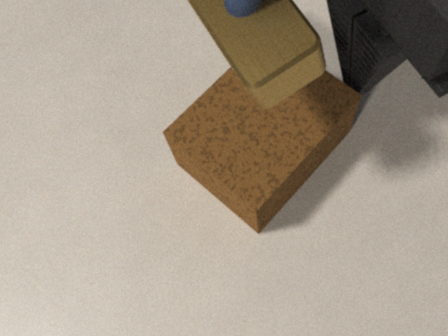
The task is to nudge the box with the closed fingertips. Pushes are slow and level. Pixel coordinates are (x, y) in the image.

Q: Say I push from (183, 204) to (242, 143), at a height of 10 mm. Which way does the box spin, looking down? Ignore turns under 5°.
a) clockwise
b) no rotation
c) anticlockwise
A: a
